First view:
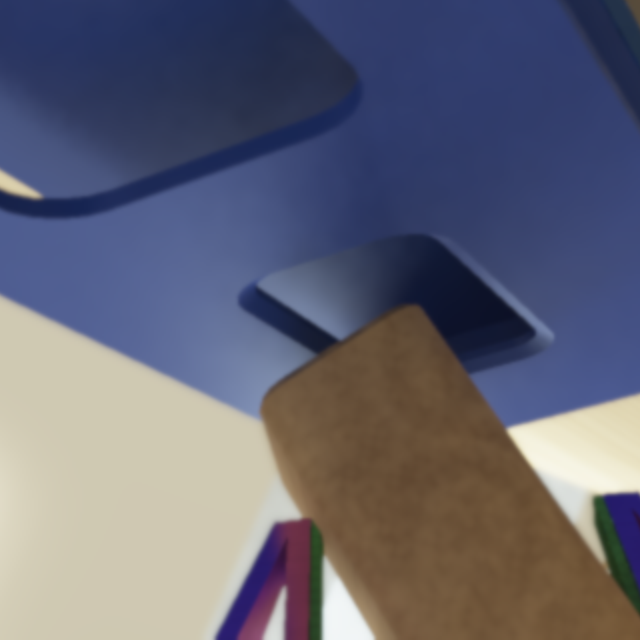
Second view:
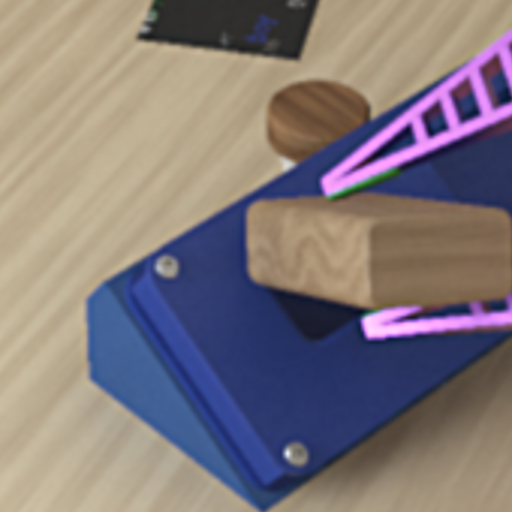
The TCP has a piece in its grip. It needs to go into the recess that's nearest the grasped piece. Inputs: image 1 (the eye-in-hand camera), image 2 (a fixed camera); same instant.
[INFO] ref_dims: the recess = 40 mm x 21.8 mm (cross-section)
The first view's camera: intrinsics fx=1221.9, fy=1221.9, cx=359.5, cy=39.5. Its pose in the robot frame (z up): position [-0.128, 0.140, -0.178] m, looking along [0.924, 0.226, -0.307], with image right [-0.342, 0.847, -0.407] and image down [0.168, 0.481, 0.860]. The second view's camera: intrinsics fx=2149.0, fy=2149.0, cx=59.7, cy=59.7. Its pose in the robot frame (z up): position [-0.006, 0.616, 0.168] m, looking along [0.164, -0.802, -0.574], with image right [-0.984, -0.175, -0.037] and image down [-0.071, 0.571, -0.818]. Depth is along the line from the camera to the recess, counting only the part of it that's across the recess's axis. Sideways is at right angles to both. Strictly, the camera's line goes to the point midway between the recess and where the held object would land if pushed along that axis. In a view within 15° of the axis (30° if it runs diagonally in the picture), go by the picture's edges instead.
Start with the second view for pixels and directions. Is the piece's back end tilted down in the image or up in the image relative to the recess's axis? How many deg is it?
Down, 21°

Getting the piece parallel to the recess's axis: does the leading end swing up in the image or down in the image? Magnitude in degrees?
Down, 21°

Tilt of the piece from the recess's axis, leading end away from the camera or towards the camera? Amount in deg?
Away, 16°

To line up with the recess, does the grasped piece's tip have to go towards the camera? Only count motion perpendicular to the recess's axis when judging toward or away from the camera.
No

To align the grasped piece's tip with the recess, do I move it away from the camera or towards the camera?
Away

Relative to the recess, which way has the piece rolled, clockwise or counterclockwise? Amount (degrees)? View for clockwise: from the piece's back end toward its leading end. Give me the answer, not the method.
Clockwise, 24°

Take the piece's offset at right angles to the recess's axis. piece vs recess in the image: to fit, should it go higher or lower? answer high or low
low
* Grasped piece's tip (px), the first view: (342, 395)
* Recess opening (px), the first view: (407, 322)
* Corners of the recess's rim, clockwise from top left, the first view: (240, 293), (423, 234), (548, 346), (394, 389)
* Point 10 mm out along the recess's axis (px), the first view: (419, 405)
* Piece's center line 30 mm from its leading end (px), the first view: (489, 624)
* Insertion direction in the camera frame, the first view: [-0.11, -0.81, 0.58]
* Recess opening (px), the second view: (343, 274)
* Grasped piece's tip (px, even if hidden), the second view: (315, 237)
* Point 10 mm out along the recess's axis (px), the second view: (360, 259)
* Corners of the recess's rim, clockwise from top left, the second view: (263, 273), (371, 205), (420, 274), (313, 345)
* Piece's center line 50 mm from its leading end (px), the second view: (415, 255)
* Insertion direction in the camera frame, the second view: [-0.33, 0.44, 0.83]
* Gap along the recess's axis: 5.0 mm
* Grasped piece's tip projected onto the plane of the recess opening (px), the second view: (307, 244)
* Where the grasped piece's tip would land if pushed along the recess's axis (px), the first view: (337, 356)

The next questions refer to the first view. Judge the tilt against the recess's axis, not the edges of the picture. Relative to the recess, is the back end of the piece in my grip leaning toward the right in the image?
Yes

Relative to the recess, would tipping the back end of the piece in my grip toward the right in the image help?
No

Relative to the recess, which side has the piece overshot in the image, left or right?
Left
